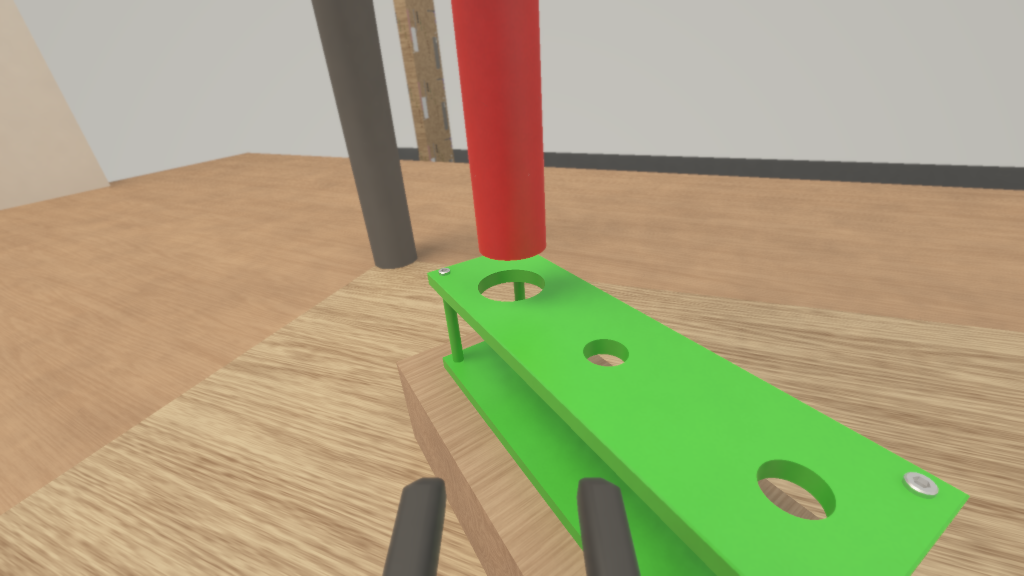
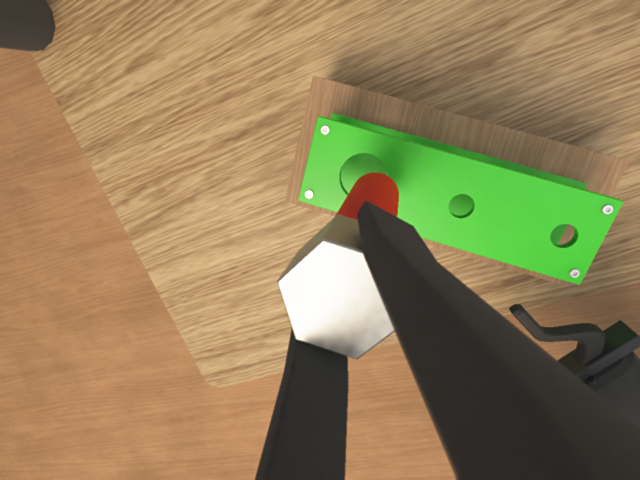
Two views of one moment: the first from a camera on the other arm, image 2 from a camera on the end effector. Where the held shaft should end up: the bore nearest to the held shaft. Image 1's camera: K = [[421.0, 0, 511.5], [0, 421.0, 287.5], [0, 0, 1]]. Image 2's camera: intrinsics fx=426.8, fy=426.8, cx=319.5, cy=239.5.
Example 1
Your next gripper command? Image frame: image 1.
Move the held shaft 1.4 mm to the left and 8.8 mm away from the viewer. Then guide it straight in.
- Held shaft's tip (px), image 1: (512, 246)
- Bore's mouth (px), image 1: (511, 284)
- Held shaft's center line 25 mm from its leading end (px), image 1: (507, 170)
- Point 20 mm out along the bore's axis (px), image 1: (507, 234)
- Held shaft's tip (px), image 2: (374, 196)
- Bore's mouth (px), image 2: (363, 177)
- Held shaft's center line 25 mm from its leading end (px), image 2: (370, 208)
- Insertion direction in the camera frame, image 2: [0.19, -0.31, 0.93]
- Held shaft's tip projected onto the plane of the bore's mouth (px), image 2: (377, 188)
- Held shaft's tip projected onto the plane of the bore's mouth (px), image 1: (516, 295)
